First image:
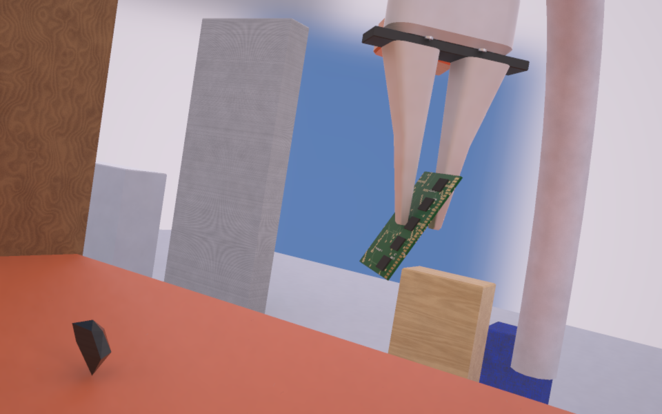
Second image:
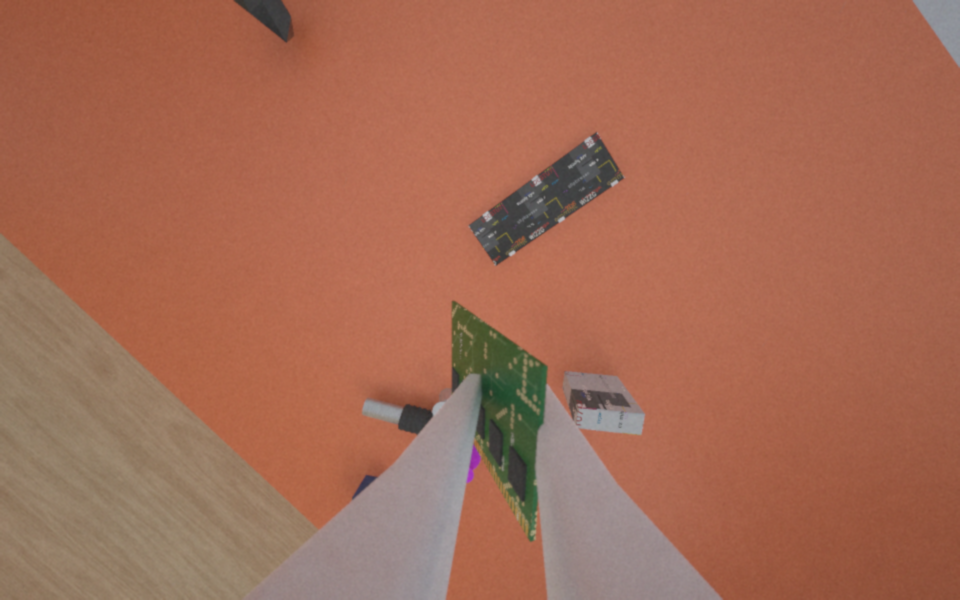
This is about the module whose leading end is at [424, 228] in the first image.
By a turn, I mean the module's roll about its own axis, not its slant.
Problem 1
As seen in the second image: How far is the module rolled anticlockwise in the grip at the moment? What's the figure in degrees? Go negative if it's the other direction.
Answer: 28
